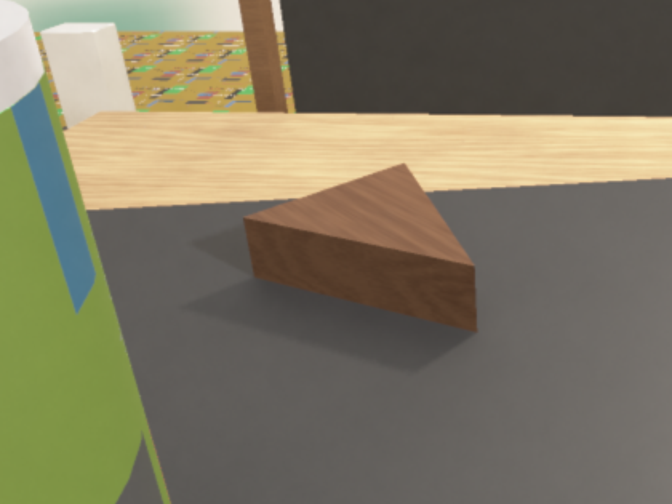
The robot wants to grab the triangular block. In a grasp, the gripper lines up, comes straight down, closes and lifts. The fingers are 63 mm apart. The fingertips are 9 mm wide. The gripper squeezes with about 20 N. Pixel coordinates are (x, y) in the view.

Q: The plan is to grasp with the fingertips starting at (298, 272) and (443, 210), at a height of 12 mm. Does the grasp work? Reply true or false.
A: true
